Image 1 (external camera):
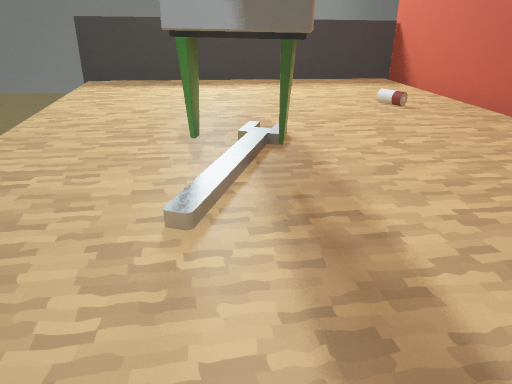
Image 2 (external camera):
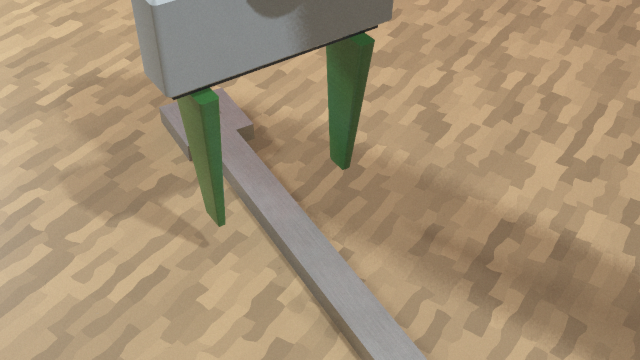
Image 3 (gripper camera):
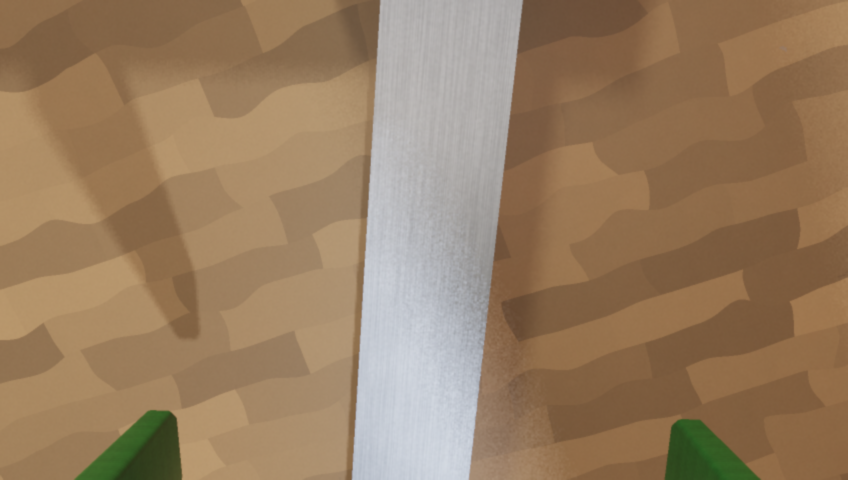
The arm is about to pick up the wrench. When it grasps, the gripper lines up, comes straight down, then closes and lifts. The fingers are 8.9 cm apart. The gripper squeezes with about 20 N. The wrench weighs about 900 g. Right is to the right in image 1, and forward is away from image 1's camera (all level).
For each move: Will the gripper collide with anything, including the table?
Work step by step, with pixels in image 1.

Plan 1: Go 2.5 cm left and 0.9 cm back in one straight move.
Path of the gripper's tip: (237, 139) to (212, 141)
Height above the table: 2.9 cm to 2.9 cm
Nothing is in the way.
Answer: No.
